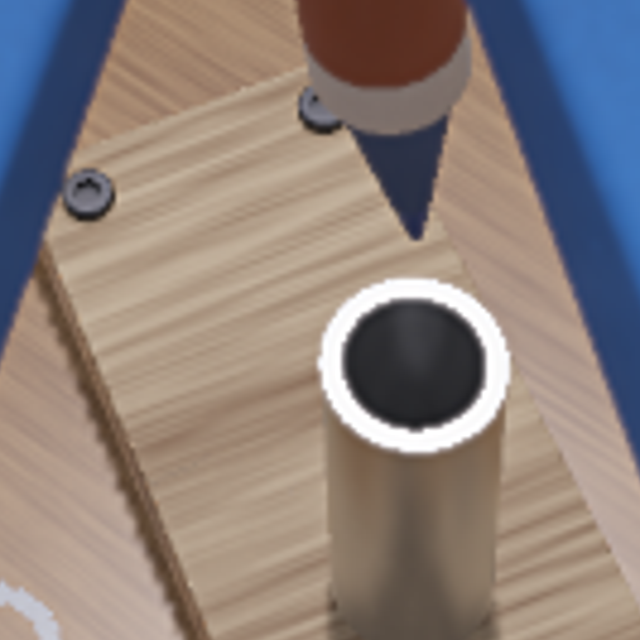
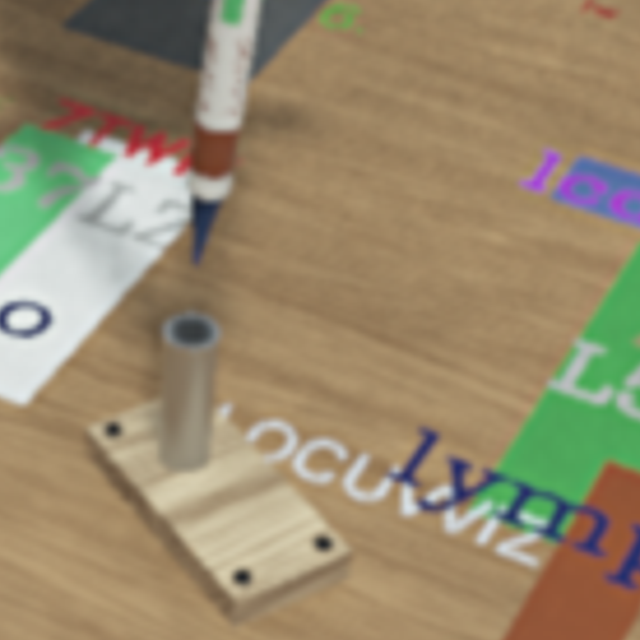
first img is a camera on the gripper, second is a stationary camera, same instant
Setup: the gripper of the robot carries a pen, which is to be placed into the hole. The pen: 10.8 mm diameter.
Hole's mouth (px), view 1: (414, 363)
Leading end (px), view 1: (416, 234)
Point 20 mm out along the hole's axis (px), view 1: (415, 240)
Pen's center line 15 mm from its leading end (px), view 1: (400, 130)
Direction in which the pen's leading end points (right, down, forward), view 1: [0.18, 0.60, 0.78]
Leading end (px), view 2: (195, 264)
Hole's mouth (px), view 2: (191, 331)
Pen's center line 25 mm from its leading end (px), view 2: (208, 182)
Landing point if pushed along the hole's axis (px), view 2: (191, 330)
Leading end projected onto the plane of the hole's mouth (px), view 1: (414, 365)
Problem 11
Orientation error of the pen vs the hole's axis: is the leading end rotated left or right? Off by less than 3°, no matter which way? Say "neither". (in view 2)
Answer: Left
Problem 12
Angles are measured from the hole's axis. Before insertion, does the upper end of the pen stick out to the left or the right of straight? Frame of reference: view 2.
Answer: right
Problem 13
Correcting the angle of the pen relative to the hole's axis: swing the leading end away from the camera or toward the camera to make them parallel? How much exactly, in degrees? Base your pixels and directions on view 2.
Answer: 1° away
